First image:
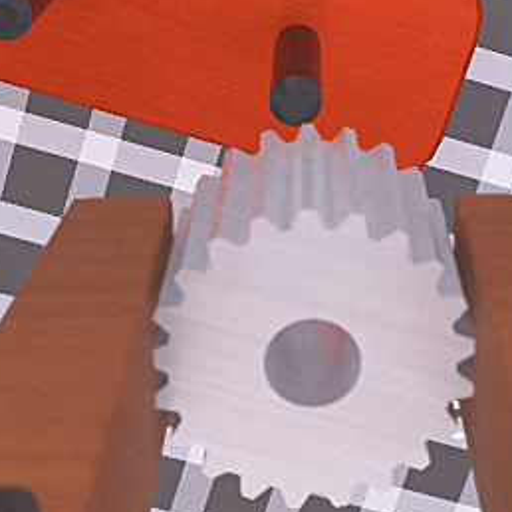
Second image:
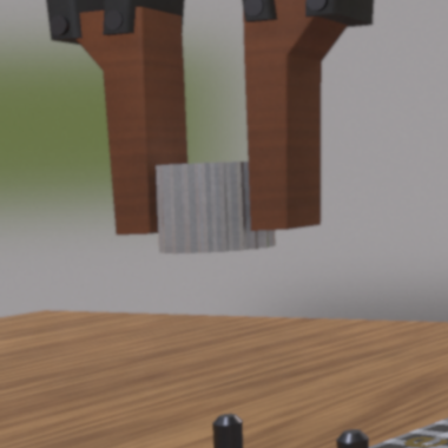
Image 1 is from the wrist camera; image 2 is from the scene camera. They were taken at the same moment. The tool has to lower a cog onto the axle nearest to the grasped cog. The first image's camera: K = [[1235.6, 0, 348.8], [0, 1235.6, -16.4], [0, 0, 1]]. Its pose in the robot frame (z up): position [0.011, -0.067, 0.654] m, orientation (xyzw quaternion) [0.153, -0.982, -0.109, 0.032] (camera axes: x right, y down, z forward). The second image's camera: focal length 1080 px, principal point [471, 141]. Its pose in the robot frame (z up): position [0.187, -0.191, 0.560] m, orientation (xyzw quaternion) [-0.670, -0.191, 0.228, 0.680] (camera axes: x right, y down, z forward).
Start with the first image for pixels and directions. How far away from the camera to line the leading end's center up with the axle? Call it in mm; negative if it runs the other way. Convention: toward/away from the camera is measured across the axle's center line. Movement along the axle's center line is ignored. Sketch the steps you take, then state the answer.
The first image: leading end at [312, 255], axle at [295, 104]
The second image: leading end at [218, 248], axle at [227, 415]
Let g be the gap along the axis, d the offset away from the first image's camera, and s the offset to the right in the first image
s ≈ 2.1 mm
In the first image it looks 14.2 mm out along the axis: 0.32 g + 0.95 d - 0.02 s = 14.2
In the second image it looks 37.7 mm out along the axis: 0.98 g + 0.17 d + 0.11 s = 37.7
Solving: g = 37.8 mm, d = 2.2 mm
Final answer: -2.2
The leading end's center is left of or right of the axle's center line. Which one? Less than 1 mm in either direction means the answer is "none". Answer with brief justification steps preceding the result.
Leading end at [312, 255], axle at [295, 104]
Gap along the axis ≈ 37.9 mm
Pushed straight on, it lands at [312, 123]
Its miss has a component of 16.9 px right
Scale that way ≈ 7.98 px/mm
Offset = 16.9 / 7.98 = 2.1 mm
Final answer: Right
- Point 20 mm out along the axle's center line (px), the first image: [293, 163]
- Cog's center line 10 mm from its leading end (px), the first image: [312, 304]
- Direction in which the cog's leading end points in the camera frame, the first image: [-0.03, -0.22, 0.97]
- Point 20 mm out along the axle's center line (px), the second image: [223, 327]
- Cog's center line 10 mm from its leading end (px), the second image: [216, 205]
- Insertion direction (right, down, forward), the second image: [0.05, 1.00, -0.03]
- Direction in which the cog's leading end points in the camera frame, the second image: [0.05, 1.00, -0.03]
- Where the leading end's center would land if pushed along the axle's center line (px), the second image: [224, 412]
